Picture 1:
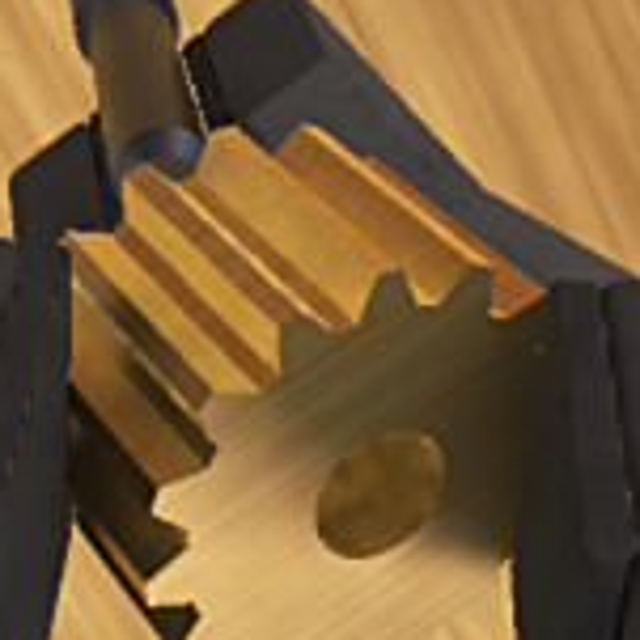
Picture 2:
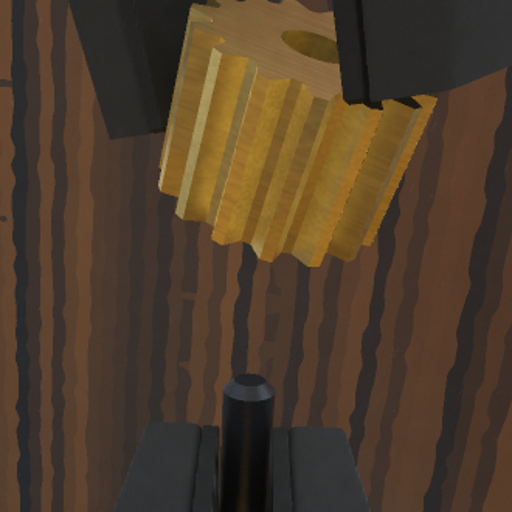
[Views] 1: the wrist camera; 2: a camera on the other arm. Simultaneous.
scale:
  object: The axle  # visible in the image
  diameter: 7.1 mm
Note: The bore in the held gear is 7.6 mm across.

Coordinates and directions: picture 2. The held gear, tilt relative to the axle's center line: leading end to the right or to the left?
left

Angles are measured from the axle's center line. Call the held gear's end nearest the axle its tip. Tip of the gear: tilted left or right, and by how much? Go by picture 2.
Left by 13.4°

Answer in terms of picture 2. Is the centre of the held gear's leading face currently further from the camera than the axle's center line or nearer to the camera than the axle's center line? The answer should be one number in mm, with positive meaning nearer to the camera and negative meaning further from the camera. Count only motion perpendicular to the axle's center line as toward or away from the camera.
1

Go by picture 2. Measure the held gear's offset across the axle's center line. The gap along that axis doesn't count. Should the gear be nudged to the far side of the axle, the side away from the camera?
Yes

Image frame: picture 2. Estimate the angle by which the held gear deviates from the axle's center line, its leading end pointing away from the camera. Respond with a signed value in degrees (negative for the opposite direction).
17.0

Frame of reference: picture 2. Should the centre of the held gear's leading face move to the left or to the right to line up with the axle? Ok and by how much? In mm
1 mm left

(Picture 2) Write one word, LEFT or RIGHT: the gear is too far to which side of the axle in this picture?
RIGHT
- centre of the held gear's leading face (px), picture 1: [224, 335]
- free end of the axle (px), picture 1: [165, 183]
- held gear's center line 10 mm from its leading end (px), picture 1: [311, 424]
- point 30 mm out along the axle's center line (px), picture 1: [215, 387]
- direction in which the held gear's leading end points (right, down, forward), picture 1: [-0.45, -0.45, 0.77]
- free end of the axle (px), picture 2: [249, 379]
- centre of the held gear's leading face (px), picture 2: [267, 199]
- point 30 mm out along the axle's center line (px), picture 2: [263, 139]
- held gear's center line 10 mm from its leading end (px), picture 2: [294, 115]
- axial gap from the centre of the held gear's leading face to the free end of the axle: 24 mm
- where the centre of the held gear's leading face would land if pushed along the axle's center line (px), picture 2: [256, 382]
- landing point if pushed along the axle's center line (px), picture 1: [183, 183]
